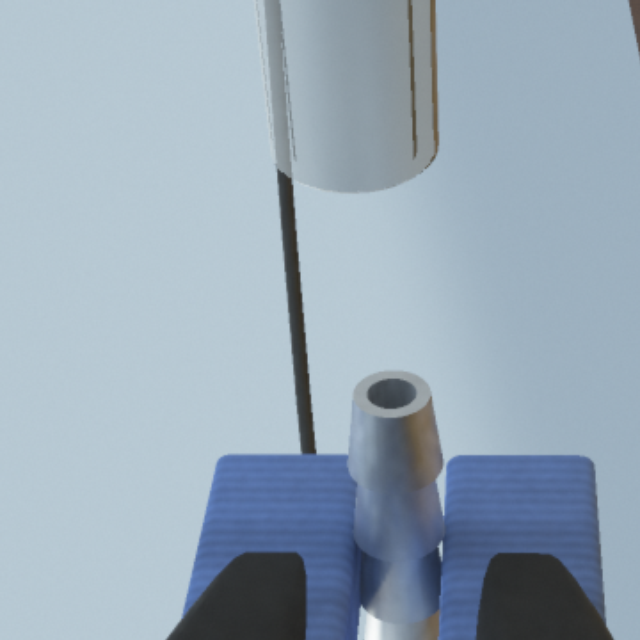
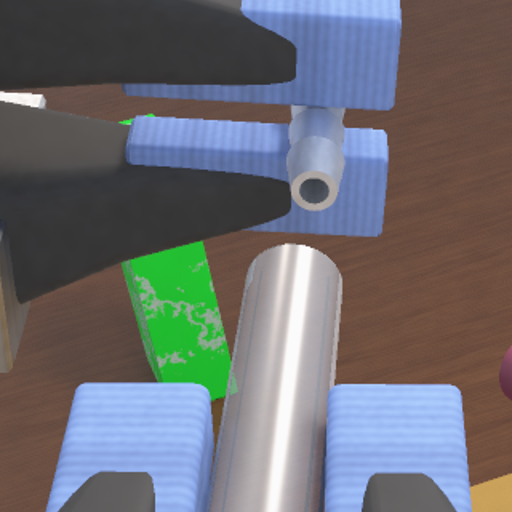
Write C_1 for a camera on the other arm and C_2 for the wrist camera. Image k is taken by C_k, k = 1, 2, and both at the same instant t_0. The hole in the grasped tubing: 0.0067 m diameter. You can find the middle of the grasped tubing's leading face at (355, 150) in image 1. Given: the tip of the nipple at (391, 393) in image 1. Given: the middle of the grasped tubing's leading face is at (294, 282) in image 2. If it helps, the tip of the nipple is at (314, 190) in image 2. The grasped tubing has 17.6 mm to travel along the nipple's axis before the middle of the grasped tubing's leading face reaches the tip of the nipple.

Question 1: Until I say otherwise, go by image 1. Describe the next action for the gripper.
Tilt the grasped tubing's tail end 2.5 deg to the far side, pivoting on its leading end. Move the grasped tubing 1 mm right and 1 mm to the far side. Then guide it straight on.
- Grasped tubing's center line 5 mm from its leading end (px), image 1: (349, 65)
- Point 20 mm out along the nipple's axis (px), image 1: (375, 97)
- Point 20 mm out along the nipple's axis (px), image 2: (309, 307)
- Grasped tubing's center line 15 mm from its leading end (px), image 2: (281, 386)
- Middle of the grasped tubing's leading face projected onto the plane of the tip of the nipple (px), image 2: (300, 180)
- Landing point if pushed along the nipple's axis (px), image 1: (372, 408)
